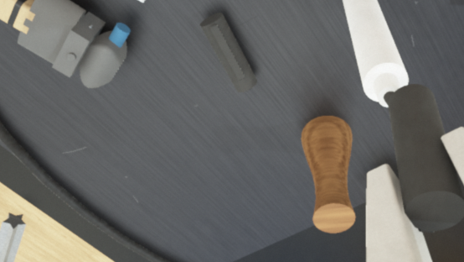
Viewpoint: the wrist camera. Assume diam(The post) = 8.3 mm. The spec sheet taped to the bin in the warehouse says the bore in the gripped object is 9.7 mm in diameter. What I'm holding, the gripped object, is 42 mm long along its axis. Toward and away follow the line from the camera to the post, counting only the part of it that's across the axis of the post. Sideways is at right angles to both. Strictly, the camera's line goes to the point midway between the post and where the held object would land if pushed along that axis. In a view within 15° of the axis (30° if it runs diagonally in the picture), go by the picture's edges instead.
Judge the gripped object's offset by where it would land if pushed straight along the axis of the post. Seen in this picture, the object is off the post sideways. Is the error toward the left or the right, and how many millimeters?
Toward the right, 5.2 mm
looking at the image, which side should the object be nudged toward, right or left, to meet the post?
left
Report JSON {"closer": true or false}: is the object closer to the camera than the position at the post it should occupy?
{"closer": true}
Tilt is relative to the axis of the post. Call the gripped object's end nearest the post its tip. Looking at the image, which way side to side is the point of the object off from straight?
Right
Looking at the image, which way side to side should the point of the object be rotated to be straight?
Left
